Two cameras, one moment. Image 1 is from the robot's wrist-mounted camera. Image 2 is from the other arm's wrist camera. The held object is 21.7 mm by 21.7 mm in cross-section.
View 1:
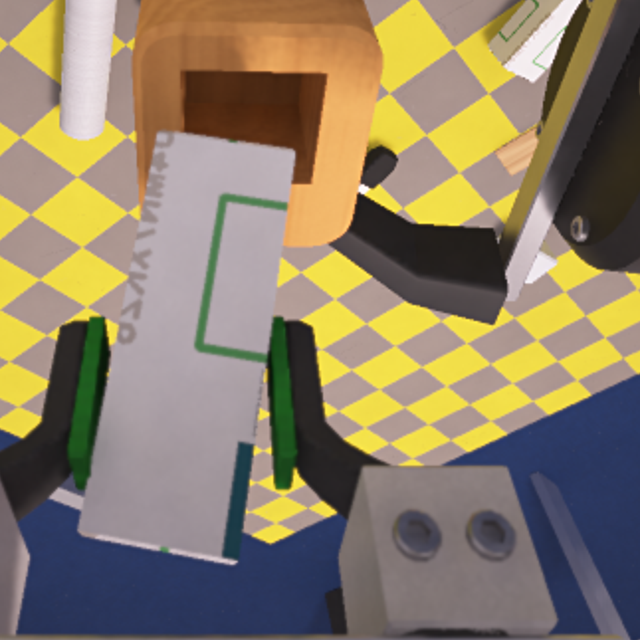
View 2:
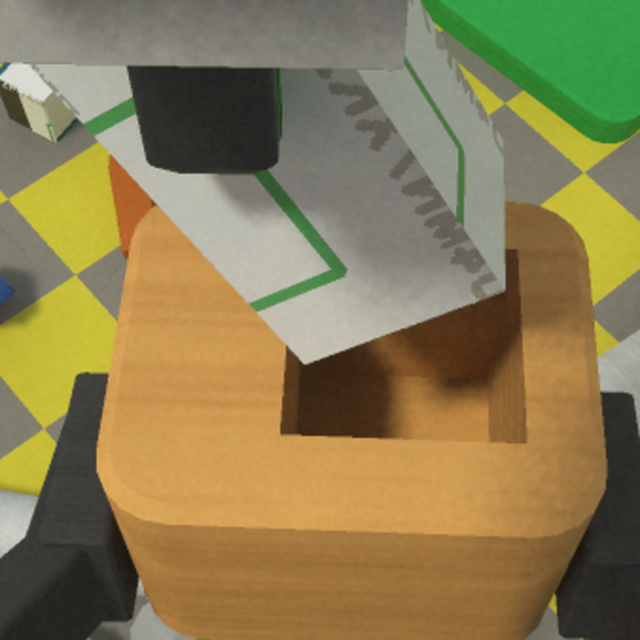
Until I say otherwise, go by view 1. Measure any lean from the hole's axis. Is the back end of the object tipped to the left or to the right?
left
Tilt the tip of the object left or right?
Left
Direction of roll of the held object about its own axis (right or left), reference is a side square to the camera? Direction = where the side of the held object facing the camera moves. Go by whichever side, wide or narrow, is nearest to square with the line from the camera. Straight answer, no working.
left
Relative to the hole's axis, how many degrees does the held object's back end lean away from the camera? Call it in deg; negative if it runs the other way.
32.7
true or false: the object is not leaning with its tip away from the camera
true
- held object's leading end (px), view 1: (227, 159)
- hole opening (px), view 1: (250, 130)
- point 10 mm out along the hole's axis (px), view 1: (252, 166)
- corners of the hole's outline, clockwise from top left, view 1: (180, 70), (328, 72), (311, 184), (181, 182)
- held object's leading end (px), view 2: (408, 255)
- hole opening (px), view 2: (404, 337)
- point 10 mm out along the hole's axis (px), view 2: (411, 278)
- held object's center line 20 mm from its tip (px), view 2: (298, 105)
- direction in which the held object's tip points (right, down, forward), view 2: [0.53, 0.55, 0.65]
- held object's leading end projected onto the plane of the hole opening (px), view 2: (404, 304)
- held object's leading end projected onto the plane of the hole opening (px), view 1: (226, 131)
